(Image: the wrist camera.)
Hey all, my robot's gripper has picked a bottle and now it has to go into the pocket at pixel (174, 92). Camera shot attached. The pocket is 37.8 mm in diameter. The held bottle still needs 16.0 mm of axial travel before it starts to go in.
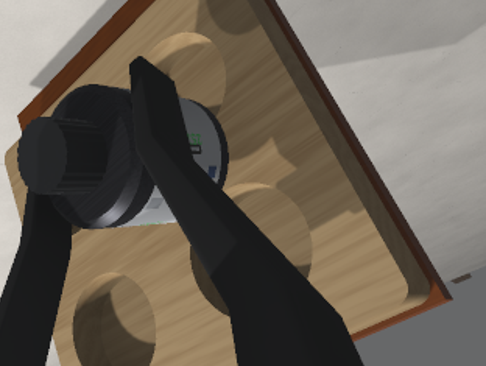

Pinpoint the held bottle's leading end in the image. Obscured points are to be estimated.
[180, 160]
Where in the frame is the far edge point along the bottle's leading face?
[141, 146]
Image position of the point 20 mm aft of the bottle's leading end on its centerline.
[131, 158]
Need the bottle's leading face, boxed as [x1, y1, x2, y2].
[139, 106, 226, 213]
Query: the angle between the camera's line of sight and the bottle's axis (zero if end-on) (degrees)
36.7
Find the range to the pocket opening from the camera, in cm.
19.0 cm
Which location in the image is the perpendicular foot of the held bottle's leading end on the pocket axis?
[141, 79]
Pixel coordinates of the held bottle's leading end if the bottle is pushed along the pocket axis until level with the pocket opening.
[213, 169]
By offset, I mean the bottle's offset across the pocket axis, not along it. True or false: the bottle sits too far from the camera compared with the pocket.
False
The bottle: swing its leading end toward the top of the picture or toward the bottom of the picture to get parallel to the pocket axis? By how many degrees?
7.2° down
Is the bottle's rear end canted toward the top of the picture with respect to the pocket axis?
no
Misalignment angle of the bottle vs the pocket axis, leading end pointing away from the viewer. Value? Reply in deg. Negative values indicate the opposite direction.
+3.3
